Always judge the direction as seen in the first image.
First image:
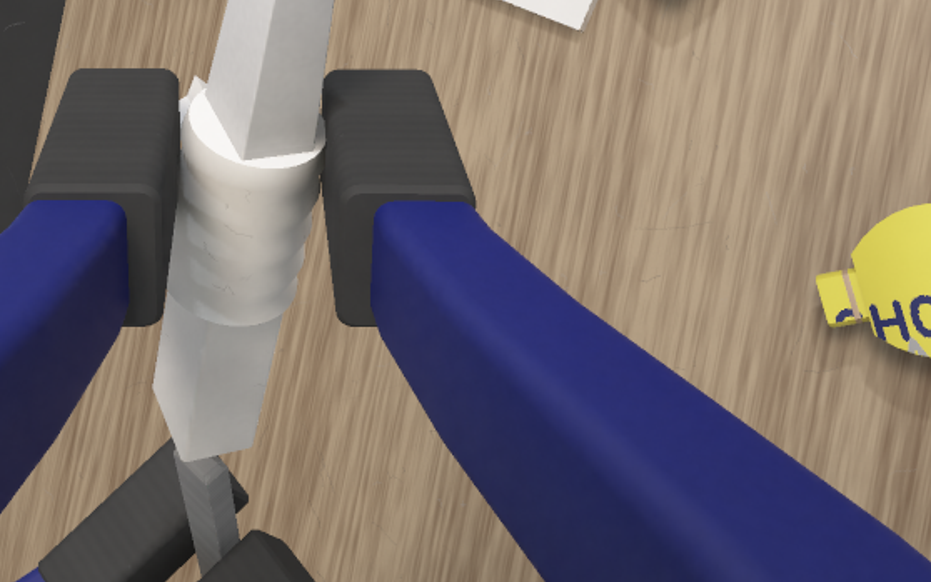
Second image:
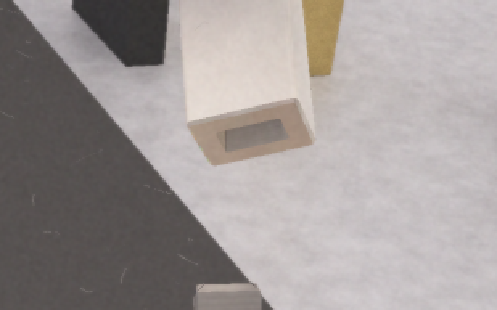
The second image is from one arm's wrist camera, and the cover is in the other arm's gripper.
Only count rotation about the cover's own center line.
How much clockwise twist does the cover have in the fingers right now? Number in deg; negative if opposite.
-21.3

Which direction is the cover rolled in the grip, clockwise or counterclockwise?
counterclockwise

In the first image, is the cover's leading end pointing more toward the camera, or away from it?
away
